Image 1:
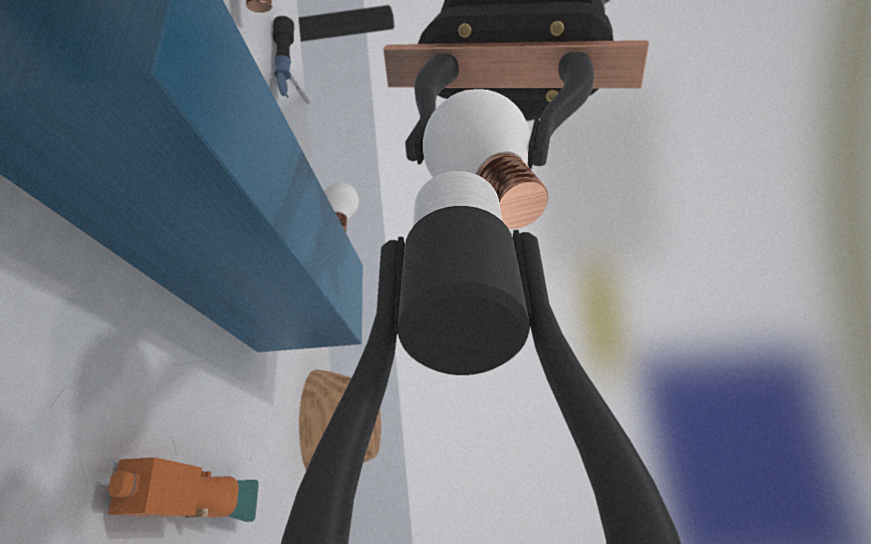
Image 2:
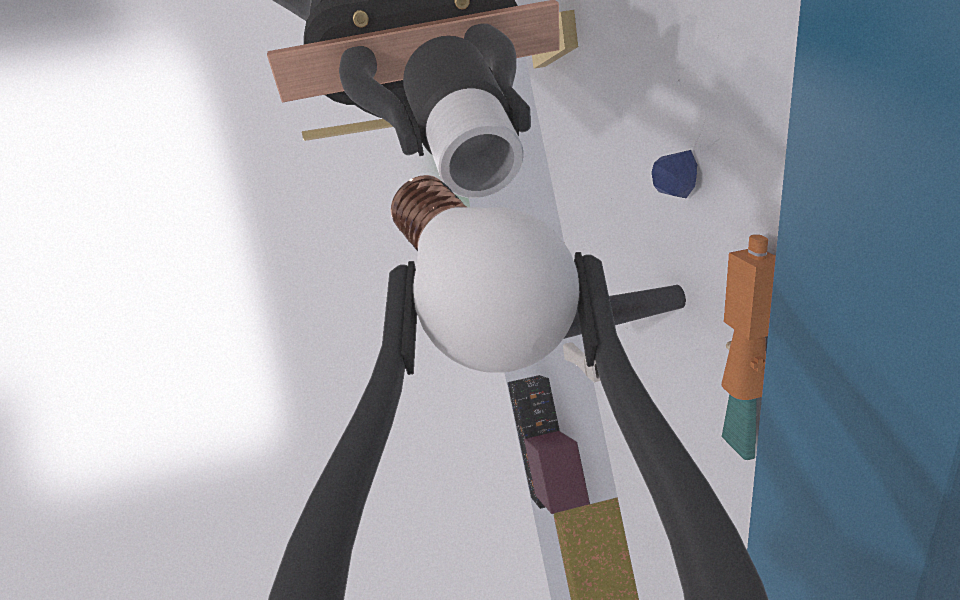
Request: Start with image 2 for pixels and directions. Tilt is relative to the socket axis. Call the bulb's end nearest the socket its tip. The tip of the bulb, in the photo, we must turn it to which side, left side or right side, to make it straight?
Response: right
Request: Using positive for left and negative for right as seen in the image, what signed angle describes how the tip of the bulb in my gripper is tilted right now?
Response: 17°
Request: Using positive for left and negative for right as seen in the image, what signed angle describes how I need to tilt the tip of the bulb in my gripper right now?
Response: -17°
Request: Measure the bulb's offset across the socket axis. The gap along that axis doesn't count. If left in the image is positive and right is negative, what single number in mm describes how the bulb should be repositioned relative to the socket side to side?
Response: -16 mm
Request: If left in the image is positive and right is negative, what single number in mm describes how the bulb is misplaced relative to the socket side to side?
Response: +16 mm
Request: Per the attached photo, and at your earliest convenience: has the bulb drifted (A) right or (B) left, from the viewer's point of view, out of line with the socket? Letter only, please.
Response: B
